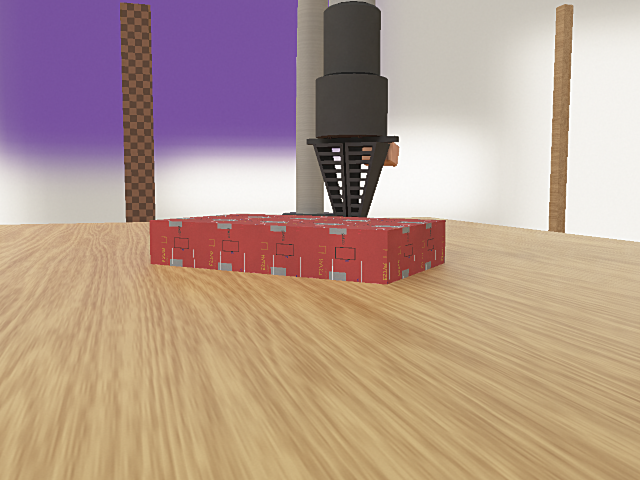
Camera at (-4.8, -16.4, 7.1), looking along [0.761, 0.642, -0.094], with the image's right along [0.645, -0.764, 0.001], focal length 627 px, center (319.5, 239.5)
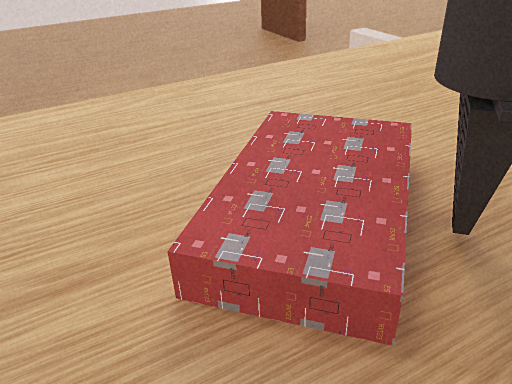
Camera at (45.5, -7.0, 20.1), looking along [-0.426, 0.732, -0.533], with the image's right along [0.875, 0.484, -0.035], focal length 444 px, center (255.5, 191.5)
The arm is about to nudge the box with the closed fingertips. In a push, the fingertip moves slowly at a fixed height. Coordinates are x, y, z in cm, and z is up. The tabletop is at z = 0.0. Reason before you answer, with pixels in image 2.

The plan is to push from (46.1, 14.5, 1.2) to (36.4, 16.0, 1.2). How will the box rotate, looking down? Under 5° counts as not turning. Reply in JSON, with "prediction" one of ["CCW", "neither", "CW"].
Center of mass: (314, 195)
Path: (456, 292) to (309, 233)
Looking along the push, its line passes 3.5 cm left of the center of mass.
Pushing on the left turns it clockwise.
Answer: {"prediction": "CW"}
